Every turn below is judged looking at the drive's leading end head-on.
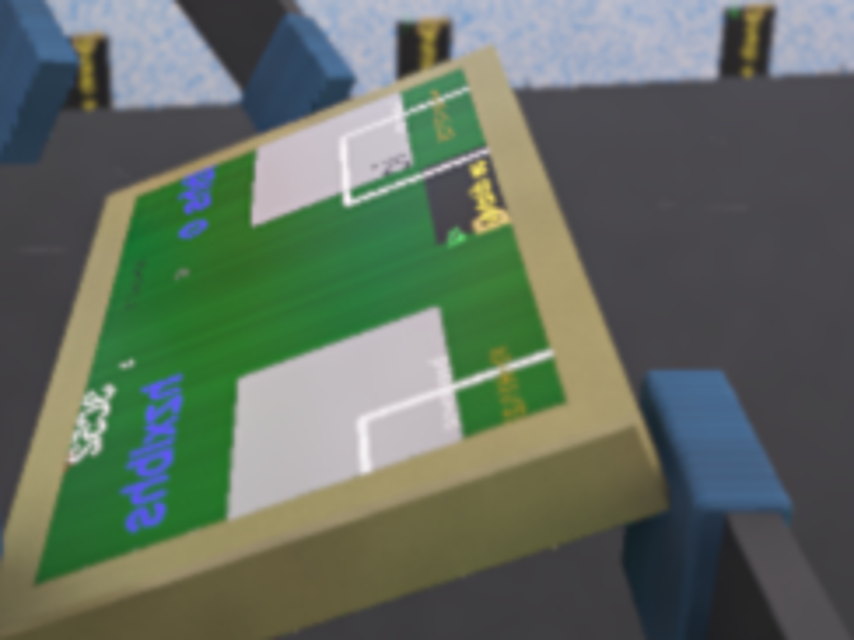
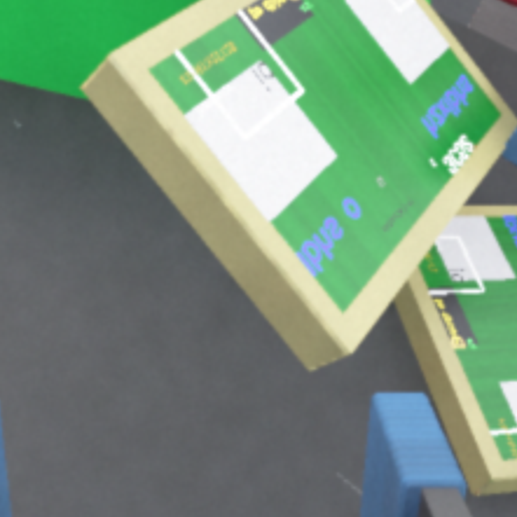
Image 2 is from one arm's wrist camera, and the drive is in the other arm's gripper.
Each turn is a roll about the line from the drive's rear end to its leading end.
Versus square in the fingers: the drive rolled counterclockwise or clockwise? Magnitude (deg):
Clockwise, 22.7°
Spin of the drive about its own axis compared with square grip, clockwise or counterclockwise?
Clockwise
